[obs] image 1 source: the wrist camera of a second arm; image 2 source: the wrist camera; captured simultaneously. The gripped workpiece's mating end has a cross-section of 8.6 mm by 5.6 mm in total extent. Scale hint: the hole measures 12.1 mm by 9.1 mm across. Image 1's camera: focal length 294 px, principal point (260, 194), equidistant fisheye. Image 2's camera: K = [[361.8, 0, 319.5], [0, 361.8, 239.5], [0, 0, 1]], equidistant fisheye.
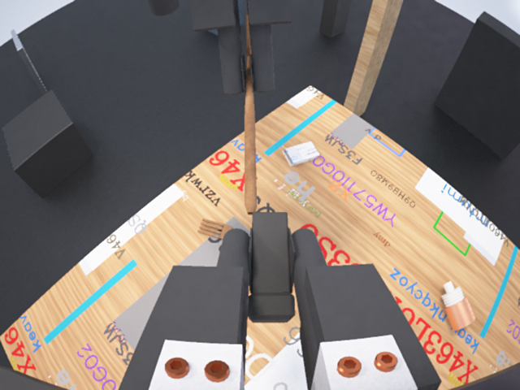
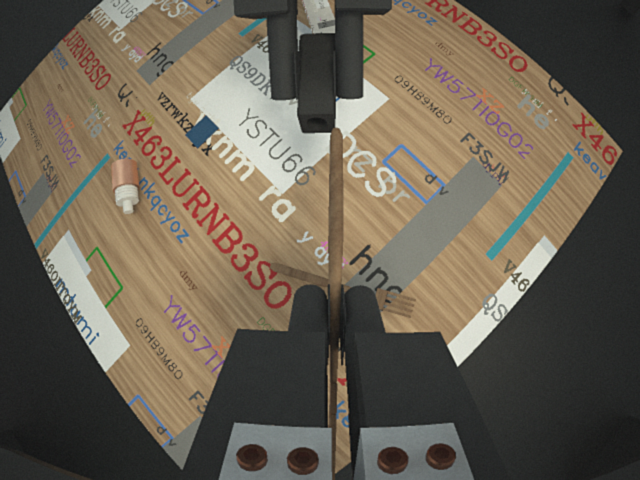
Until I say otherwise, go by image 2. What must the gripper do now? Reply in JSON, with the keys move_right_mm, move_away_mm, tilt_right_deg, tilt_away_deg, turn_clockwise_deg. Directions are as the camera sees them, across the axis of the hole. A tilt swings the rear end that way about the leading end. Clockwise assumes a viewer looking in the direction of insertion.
{"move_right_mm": -8.7, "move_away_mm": 0.7, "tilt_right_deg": -1, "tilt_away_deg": 9, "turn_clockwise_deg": -4}
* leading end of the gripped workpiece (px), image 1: (251, 213)
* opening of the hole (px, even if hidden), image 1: (269, 220)
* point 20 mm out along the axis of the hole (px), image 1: (268, 184)
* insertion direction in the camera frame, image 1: [0.00, 0.87, -0.49]
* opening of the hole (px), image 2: (316, 124)
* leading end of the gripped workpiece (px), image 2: (336, 131)
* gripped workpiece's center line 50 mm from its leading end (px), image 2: (335, 238)
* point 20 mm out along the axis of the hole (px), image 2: (315, 165)
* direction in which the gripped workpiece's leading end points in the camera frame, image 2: [0.02, -0.94, 0.33]
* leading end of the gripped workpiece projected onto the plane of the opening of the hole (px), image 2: (336, 124)
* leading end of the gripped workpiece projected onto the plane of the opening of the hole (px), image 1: (250, 220)
